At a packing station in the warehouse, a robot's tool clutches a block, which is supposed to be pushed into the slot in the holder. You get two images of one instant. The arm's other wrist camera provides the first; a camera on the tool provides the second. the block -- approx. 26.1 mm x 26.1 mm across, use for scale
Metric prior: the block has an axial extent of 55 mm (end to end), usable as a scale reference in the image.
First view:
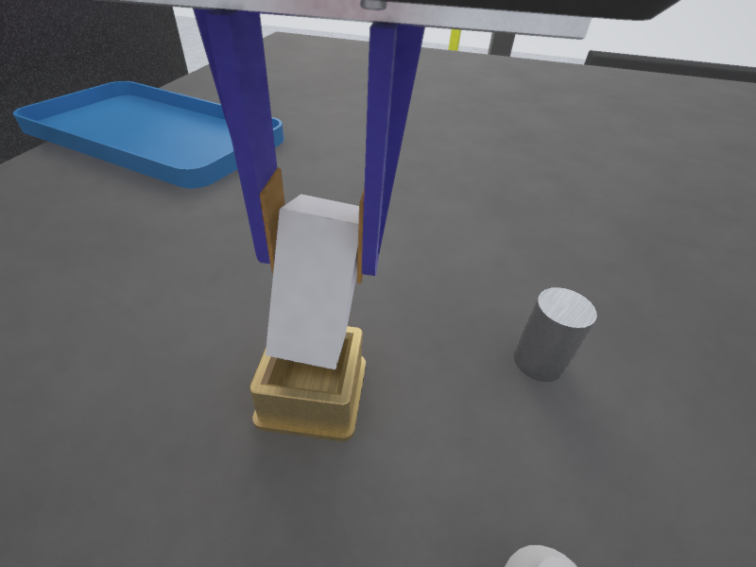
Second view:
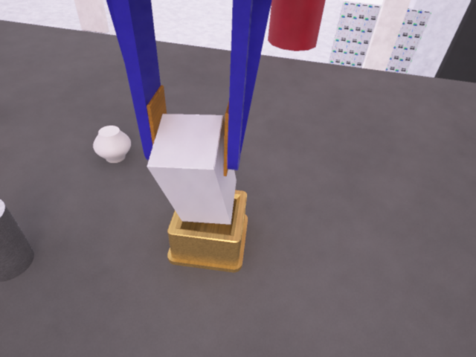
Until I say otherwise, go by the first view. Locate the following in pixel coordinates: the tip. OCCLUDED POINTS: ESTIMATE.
(308, 344)
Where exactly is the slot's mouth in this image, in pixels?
(309, 357)
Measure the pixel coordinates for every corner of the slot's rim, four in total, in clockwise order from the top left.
(286, 328), (348, 335), (336, 390), (266, 380)
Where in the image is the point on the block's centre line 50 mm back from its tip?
(326, 222)
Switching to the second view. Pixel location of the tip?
(210, 200)
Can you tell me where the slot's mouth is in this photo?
(209, 210)
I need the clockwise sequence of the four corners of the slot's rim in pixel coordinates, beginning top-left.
(191, 191), (237, 196), (230, 232), (179, 226)
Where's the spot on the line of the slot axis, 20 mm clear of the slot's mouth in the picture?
(209, 184)
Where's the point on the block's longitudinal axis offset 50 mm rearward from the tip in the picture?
(189, 147)
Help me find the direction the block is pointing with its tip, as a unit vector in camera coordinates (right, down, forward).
[0.09, 0.49, 0.86]
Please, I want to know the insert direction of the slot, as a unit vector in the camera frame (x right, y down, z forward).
[-0.05, 0.75, 0.66]
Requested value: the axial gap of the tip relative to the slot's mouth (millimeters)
7.9 mm
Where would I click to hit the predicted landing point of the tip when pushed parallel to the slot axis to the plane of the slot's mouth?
(210, 210)
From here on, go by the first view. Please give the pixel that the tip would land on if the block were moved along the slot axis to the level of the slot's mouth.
(309, 357)
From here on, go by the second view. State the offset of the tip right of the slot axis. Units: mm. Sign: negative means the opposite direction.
+0.1
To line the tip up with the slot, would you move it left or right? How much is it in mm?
left, 0.1 mm
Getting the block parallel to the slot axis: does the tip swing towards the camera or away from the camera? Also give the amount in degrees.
towards, 18°
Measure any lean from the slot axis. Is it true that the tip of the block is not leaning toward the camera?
Yes
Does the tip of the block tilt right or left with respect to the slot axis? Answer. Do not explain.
right
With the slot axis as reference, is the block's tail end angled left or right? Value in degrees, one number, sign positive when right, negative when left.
-9
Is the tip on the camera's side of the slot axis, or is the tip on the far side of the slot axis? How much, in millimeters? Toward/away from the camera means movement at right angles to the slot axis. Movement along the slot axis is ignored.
far side, 0.1 mm
